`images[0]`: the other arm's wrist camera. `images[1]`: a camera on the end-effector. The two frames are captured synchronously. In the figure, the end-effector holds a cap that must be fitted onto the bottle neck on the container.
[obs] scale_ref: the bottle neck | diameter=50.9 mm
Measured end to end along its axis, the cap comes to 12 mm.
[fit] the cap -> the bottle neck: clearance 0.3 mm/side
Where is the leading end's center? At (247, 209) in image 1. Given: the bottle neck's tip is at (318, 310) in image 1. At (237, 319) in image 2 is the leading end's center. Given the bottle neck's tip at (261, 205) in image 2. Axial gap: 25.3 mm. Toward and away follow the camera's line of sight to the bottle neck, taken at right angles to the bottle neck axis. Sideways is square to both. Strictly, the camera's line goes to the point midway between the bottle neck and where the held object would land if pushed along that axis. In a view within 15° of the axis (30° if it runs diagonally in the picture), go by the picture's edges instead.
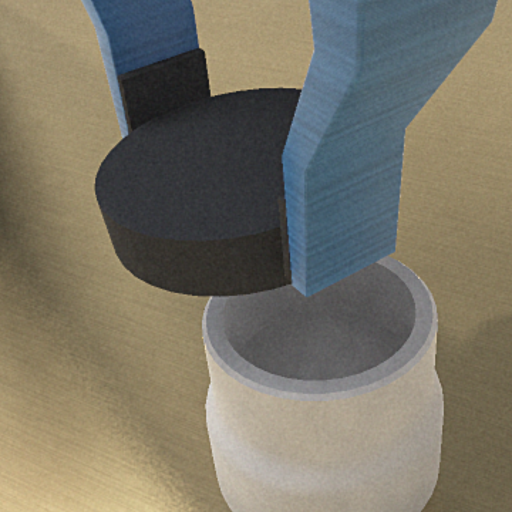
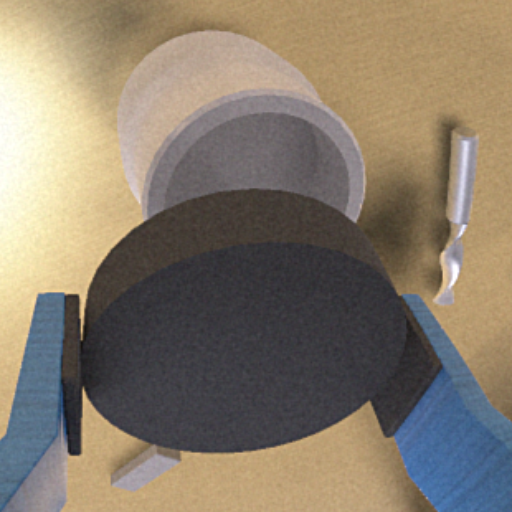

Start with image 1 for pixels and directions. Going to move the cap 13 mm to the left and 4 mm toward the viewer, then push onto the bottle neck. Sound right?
No. That move goes the wrong way. Swing the cap's back end 5 degrees to the right, pivoting on its leading end. Shift the cap 13 mm to the right and 4 mm toward the viewer. Then slide it straight on.
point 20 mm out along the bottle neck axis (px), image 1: (314, 235)
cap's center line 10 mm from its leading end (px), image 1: (238, 166)
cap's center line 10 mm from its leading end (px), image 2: (245, 364)
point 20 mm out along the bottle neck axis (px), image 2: (291, 262)
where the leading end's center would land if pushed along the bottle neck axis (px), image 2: (211, 238)
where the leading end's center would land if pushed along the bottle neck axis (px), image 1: (259, 304)
